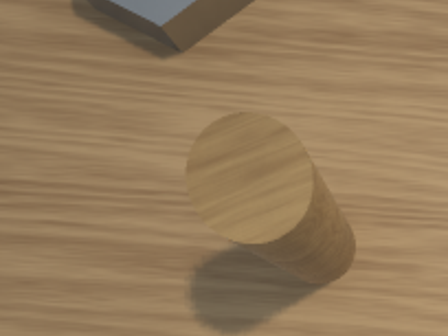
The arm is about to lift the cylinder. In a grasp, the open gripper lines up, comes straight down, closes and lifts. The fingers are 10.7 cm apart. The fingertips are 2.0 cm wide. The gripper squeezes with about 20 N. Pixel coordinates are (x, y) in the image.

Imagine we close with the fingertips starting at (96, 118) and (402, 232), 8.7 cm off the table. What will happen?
It's held firmly, and lifts cleanly.
